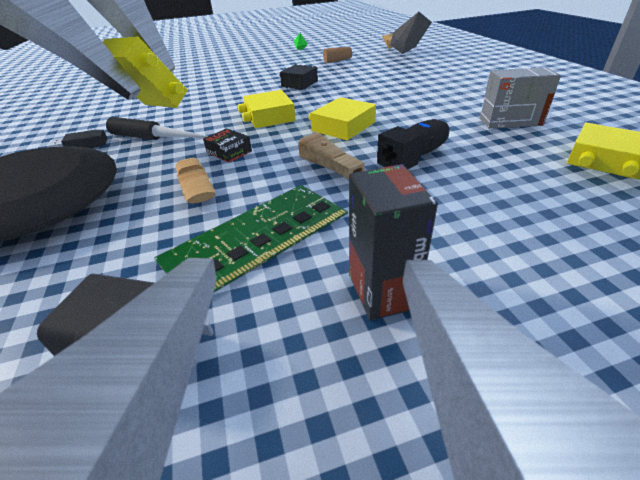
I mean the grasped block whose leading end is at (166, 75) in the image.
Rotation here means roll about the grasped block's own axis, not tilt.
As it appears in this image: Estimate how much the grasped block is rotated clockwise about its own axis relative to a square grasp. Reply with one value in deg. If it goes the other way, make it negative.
-21
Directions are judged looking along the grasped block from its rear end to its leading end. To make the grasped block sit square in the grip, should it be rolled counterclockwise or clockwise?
Counterclockwise
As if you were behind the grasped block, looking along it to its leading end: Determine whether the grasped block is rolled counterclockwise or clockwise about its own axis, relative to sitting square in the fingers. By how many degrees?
Clockwise, 21°
